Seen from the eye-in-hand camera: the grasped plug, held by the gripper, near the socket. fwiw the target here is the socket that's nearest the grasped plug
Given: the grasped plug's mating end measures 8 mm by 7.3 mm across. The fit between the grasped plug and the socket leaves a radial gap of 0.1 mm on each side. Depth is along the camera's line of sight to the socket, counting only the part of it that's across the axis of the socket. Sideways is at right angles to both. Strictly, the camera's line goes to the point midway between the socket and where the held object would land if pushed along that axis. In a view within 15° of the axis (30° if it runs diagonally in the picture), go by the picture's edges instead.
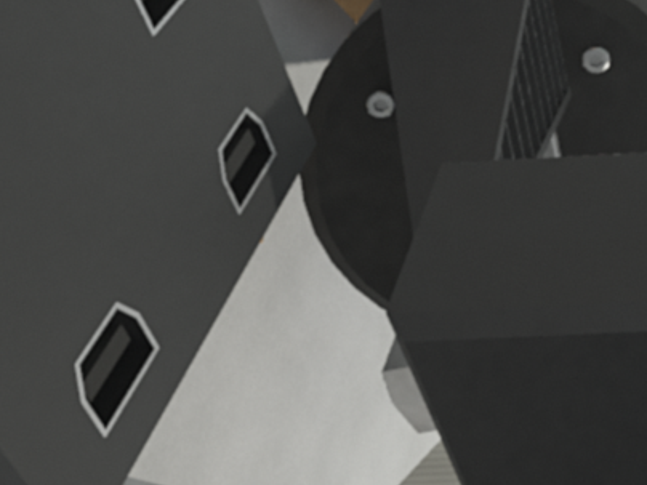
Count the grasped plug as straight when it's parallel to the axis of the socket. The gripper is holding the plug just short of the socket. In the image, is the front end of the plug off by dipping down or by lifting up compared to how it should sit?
down
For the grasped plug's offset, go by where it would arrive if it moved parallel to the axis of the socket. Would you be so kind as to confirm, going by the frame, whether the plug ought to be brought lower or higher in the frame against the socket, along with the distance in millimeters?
Higher, 1.1 mm
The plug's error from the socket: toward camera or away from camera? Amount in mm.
Toward camera, 0.8 mm.
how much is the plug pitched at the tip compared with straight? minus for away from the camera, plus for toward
-11°
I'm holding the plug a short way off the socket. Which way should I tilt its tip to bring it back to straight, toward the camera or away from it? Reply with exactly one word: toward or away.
toward
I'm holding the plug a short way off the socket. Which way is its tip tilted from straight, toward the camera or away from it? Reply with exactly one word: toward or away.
away
